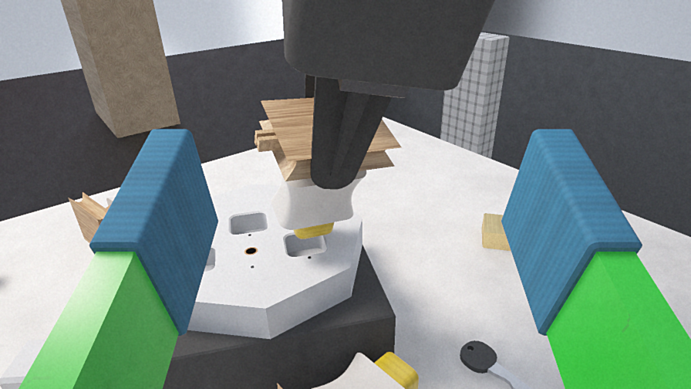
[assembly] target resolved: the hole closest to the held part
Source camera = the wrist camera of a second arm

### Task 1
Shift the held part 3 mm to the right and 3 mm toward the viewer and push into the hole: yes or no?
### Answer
No. That move goes the wrong way. Swing the held part's upper end 10.8 degrees to the left and 17.5 degrees away from the viewer, pivoting on its leading end. Turn it 10.8 degrees clockwise, as seen from its upper end. Move the held part 3 mm to the left and 3 mm toward the viewer. Then slide it straight in.
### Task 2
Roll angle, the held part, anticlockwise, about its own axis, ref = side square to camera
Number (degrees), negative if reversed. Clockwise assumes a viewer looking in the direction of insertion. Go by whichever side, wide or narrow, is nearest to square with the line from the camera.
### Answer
28.7
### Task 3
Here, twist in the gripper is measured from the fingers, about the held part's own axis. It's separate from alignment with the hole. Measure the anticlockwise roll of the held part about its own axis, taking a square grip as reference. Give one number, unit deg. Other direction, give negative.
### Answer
15.5
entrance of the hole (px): (305, 242)
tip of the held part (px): (309, 222)
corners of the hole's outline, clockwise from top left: (283, 234), (320, 229), (328, 250), (288, 257)
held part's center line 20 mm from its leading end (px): (314, 199)
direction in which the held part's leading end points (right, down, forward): [-0.20, 0.68, 0.70]
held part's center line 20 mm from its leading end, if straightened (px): (307, 192)
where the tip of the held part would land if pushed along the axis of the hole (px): (310, 239)
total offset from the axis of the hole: 4 mm
